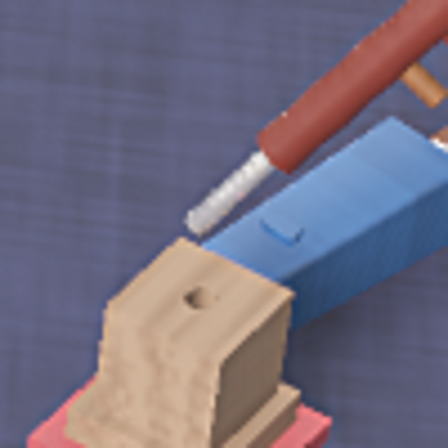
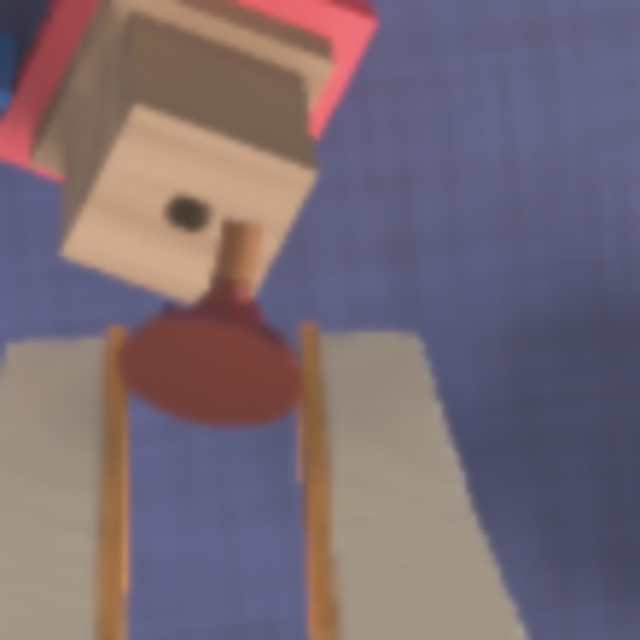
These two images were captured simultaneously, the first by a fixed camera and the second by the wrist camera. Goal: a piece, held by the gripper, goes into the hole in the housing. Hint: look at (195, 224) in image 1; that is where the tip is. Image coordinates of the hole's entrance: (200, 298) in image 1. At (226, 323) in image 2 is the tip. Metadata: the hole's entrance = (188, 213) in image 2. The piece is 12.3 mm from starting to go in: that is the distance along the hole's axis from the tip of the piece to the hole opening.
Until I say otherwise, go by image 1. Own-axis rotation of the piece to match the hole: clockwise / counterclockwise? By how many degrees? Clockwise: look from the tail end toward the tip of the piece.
Hard to tell from this view: somewhere between 39° clockwise and 6° clockwise. A closer look or another angle would help.
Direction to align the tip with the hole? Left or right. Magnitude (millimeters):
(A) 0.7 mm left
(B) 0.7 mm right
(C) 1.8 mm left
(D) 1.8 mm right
D
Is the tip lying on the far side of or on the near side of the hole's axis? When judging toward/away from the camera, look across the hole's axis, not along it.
Near side
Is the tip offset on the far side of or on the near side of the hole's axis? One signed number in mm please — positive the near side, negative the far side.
2.5
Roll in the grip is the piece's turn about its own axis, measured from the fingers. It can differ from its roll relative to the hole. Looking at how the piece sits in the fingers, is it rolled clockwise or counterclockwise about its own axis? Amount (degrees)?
Hard to tell from this view: probably between 17° clockwise and 16° counterclockwise. I'd look again from closer, or from another side.
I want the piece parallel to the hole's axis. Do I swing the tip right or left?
Right
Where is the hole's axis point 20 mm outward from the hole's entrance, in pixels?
(221, 158)
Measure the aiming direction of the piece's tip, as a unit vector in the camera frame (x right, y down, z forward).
[-0.59, 0.66, 0.47]
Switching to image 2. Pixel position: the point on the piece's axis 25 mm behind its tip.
(223, 334)
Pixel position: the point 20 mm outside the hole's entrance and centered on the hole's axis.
(197, 368)
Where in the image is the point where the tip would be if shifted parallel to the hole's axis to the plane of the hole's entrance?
(220, 231)
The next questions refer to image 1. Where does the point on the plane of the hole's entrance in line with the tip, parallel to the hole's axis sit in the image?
(183, 309)
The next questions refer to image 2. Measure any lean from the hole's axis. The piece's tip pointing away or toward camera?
away
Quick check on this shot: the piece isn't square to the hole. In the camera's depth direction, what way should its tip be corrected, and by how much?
Toward the camera, 34°
